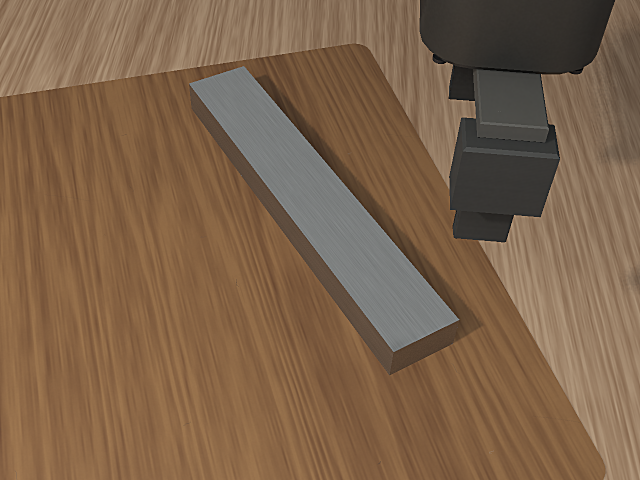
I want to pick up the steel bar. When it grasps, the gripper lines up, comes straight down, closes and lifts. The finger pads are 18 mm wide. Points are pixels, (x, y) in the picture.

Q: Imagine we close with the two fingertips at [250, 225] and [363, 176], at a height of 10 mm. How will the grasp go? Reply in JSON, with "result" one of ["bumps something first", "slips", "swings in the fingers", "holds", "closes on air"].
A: {"result": "holds"}
